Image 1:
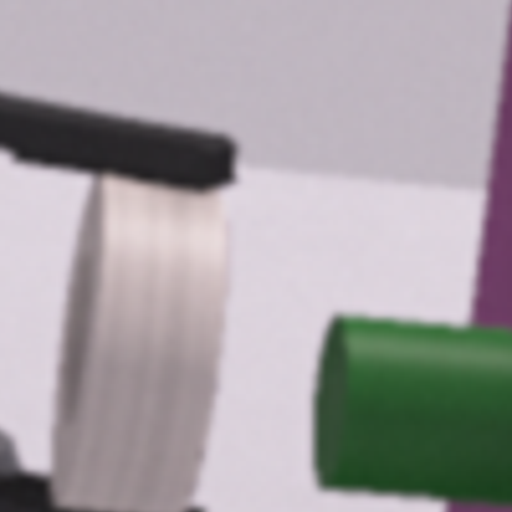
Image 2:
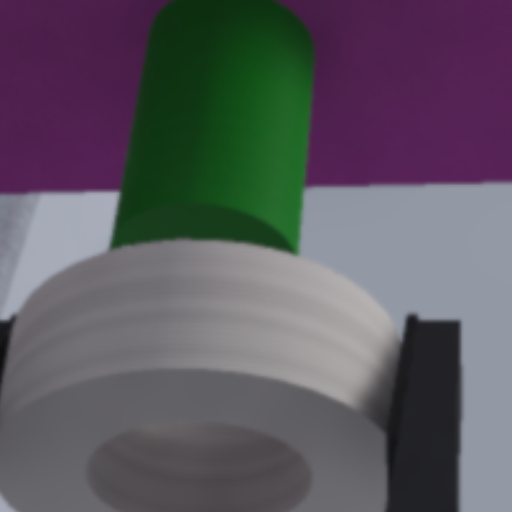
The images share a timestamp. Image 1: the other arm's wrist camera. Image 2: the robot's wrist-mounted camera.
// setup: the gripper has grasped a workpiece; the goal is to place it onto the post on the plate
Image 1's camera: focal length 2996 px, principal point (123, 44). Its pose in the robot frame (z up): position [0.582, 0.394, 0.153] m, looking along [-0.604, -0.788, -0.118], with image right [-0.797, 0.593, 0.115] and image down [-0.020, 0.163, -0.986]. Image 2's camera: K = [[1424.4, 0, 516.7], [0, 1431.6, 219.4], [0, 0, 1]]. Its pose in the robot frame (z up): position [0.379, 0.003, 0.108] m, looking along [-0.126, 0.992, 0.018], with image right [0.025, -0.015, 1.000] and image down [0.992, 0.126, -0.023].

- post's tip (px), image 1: (329, 401)
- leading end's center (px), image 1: (196, 353)
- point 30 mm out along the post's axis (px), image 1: (59, 377)
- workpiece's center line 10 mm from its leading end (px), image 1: (107, 342)
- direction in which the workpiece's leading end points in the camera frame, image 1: [0.99, 0.13, 0.11]
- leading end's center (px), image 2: (211, 354)
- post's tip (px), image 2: (204, 261)
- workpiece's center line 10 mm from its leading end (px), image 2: (203, 446)
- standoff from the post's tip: 15 mm
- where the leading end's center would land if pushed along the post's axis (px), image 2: (226, 234)
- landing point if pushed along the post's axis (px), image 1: (325, 365)
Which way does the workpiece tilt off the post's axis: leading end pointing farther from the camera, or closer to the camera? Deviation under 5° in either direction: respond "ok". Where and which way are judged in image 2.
ok
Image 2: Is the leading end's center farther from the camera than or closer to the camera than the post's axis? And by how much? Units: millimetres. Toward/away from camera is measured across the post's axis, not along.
5 mm closer
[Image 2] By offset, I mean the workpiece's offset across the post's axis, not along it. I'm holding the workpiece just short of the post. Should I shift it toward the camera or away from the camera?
I should shift it away from the camera.
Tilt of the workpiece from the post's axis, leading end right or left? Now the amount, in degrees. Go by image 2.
2° left
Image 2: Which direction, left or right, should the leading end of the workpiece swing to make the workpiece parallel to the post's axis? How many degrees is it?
2° right
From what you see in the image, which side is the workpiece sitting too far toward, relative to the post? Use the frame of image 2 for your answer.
The right
